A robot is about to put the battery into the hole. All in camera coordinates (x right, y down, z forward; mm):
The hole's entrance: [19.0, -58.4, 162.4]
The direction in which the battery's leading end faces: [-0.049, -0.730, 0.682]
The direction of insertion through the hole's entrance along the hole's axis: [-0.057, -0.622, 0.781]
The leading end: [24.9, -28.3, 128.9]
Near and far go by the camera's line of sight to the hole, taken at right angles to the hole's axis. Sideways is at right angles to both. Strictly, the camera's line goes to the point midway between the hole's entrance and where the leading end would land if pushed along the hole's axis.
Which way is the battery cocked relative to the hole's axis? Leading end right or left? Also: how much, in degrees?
right, 4.3 degrees

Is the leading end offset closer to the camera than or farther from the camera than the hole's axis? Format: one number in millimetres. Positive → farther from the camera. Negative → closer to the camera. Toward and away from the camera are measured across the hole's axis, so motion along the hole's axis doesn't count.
3.9

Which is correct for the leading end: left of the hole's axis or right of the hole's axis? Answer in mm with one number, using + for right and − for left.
1.7

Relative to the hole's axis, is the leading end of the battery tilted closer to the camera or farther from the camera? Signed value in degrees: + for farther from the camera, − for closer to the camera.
-7.2
